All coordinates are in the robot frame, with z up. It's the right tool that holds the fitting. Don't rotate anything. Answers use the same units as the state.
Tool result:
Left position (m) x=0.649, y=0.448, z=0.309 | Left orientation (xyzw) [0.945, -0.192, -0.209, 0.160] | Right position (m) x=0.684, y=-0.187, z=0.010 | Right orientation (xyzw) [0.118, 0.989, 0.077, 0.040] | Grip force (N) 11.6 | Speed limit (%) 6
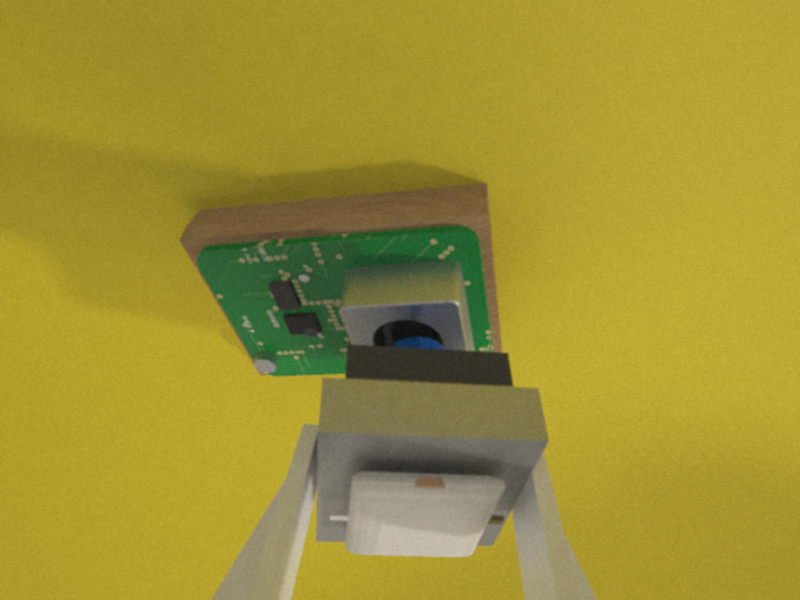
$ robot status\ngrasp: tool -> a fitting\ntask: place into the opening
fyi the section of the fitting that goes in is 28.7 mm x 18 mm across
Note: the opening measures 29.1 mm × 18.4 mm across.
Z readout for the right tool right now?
0.010 m

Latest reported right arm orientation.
[0.118, 0.989, 0.077, 0.040]

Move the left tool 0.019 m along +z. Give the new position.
x=0.649, y=0.448, z=0.328
